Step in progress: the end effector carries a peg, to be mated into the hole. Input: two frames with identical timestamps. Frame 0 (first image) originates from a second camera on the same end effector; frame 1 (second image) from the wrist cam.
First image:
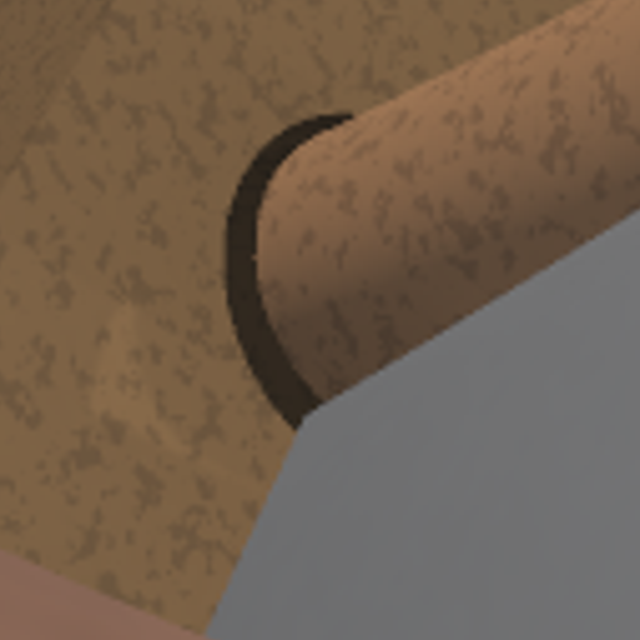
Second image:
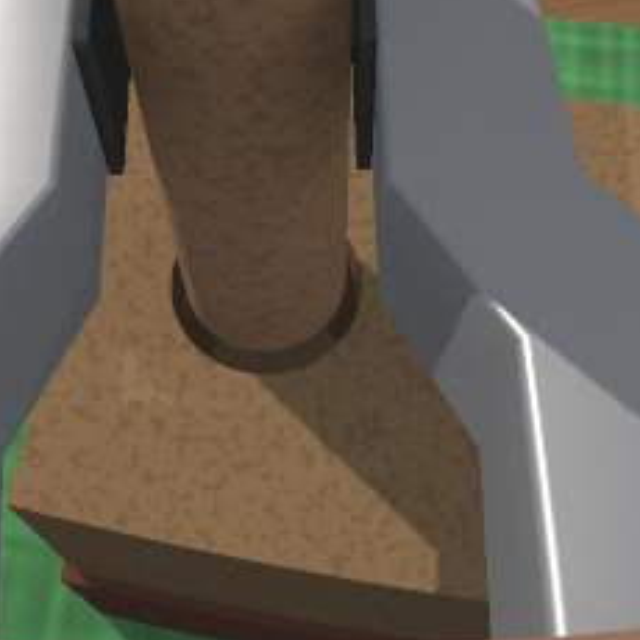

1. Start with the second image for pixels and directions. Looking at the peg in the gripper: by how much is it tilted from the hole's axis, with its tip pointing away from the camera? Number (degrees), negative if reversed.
0

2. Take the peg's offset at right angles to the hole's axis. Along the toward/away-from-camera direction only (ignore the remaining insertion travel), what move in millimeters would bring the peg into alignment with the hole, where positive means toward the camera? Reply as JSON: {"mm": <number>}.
{"mm": 0.7}

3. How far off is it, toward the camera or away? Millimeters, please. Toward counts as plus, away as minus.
-0.7 mm

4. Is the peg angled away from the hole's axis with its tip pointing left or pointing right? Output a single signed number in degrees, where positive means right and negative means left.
0
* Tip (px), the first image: (390, 282)
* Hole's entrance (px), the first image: (386, 297)
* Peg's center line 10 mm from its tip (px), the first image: (541, 220)
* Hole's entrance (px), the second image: (266, 283)
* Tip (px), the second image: (265, 276)
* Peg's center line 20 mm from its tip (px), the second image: (253, 174)
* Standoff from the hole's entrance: 0.2 mm
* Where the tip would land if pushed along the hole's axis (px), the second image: (265, 276)
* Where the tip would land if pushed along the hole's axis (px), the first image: (387, 283)

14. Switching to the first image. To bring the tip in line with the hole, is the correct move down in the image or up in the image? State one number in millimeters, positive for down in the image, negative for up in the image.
0.6
